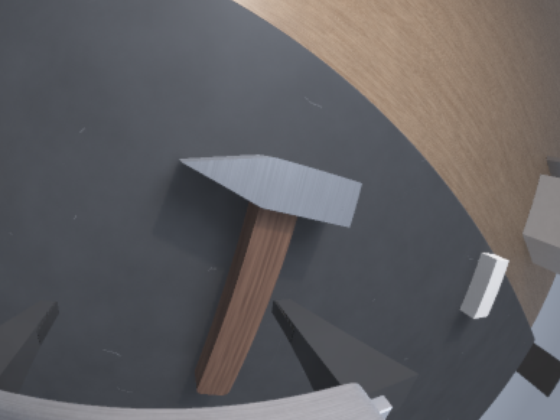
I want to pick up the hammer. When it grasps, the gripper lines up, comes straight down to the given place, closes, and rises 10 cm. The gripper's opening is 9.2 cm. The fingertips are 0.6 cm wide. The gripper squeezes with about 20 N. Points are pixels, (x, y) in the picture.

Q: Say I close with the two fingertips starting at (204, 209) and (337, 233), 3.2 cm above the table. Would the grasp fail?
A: Yes
